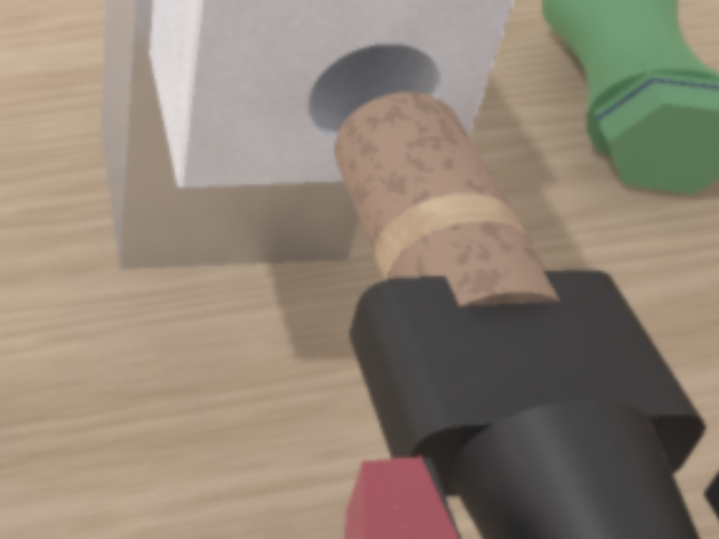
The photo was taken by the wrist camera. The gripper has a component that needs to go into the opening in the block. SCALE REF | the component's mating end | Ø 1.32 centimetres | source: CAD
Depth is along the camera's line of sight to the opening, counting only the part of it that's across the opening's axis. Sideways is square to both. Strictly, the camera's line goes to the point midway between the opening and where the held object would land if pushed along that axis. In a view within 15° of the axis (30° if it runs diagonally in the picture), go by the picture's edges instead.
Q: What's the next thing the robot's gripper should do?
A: It's lined up and straight, so slide it straight in.
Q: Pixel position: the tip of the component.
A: (394,136)
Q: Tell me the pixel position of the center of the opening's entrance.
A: (374,95)
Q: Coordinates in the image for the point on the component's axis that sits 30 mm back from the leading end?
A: (525,405)
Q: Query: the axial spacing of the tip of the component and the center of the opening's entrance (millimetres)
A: 6.4 mm
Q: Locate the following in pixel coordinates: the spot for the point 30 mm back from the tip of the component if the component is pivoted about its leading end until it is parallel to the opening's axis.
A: (525,405)
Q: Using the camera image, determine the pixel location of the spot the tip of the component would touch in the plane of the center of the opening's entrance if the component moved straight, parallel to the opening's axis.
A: (374,95)
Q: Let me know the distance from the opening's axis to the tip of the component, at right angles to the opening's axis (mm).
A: 0.0 mm
